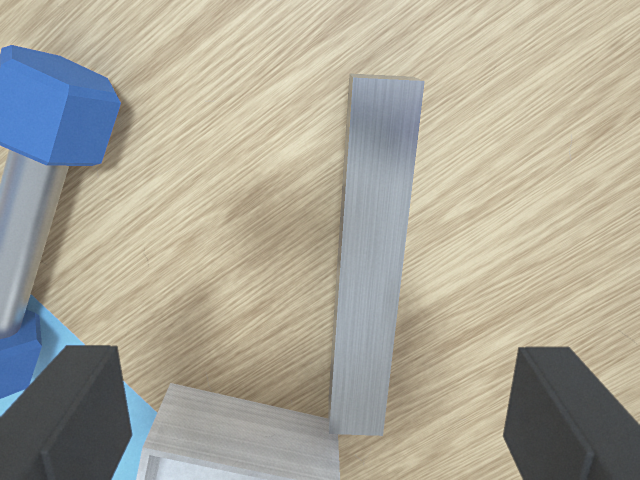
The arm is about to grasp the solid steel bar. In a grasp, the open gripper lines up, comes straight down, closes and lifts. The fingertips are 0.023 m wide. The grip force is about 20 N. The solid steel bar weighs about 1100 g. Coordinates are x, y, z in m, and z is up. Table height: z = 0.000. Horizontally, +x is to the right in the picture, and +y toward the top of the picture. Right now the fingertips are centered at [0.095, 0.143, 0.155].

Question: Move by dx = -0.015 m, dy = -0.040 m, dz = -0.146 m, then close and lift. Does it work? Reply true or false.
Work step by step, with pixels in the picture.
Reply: Open fingertips: [210, 269] and [370, 270]
Their height above the table: 0.008 m
Way in: a finger hits the solid steel bar at [376, 264].
Answer: false
